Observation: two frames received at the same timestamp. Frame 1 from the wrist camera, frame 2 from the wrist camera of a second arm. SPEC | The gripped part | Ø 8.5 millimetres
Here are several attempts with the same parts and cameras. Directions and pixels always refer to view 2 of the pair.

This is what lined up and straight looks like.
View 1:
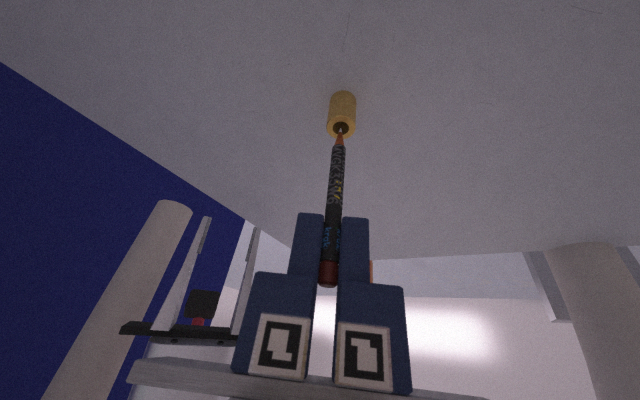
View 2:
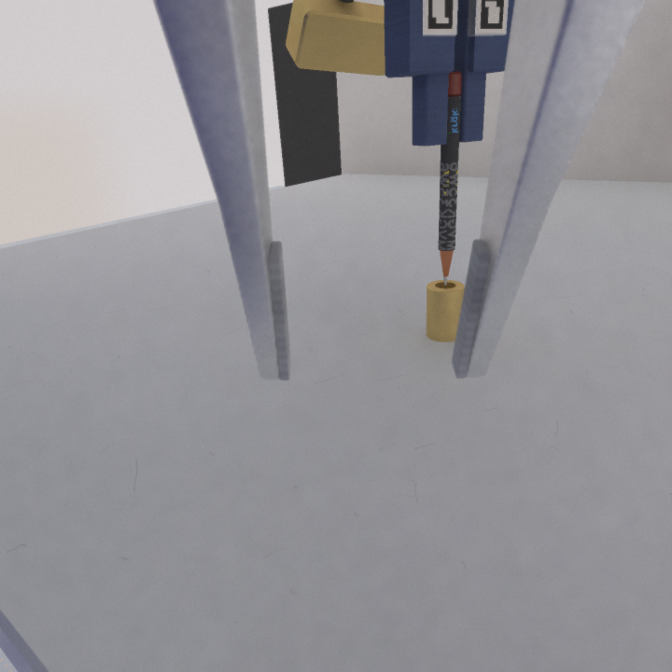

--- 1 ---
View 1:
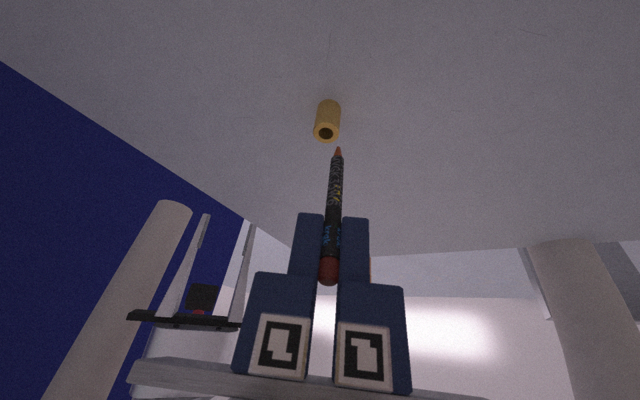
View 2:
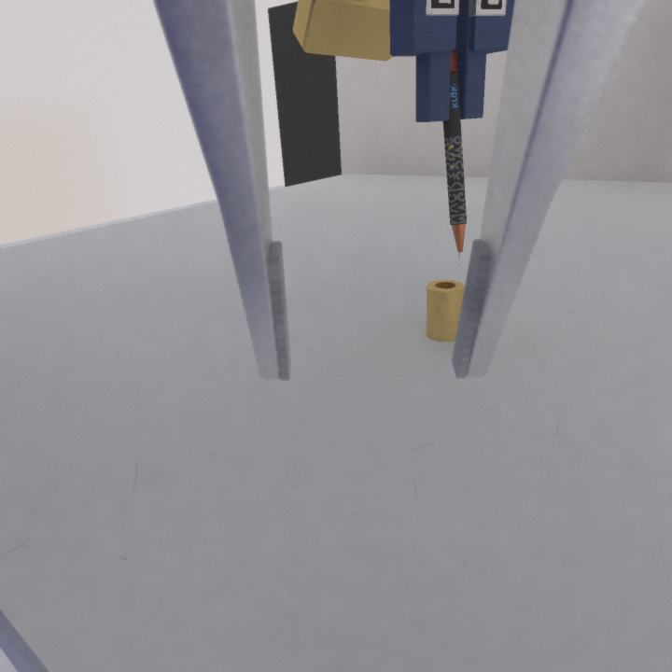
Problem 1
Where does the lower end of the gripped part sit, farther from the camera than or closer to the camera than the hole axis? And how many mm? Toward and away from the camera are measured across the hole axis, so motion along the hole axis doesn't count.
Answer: Farther, 7.0 mm
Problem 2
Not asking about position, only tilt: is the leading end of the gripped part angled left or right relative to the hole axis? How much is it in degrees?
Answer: Right, 6 degrees
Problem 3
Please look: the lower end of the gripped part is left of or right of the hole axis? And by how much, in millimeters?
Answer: Right, 7.5 mm
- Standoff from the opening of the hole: 11.1 mm
